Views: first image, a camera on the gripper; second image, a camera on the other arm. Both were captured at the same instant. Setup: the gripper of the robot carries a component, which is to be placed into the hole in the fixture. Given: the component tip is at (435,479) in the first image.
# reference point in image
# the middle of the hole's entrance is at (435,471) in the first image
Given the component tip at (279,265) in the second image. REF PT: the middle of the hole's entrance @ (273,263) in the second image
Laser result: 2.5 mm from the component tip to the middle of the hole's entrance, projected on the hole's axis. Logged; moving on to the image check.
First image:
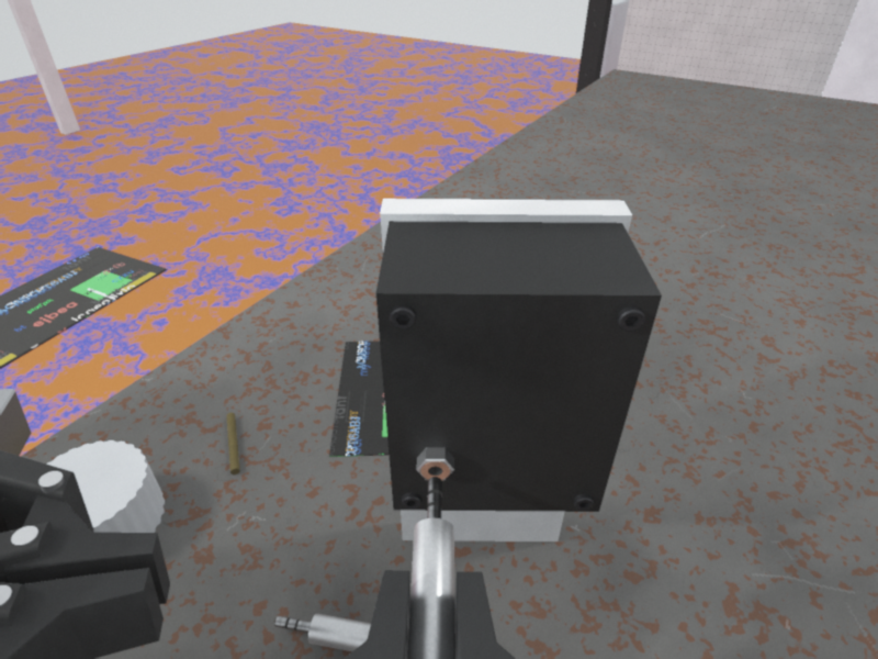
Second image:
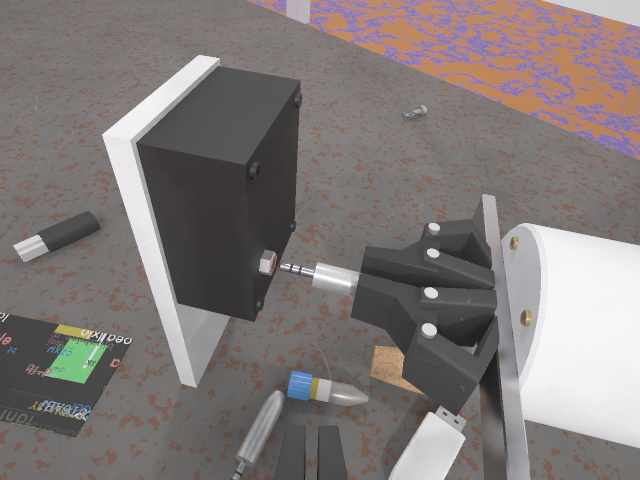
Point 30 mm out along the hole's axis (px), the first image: (433,584)
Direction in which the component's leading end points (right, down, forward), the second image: [-0.97, -0.23, 0.09]
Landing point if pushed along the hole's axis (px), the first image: (435,471)
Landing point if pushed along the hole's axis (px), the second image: (273,264)
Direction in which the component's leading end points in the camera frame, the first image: [0.01, -0.63, 0.78]
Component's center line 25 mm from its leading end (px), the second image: (343,281)
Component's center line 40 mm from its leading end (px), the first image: (431,648)
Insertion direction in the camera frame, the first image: [0.01, -0.60, 0.80]
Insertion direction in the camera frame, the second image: [-0.97, -0.21, 0.11]
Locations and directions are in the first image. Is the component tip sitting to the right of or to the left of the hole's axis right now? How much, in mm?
0.0 mm
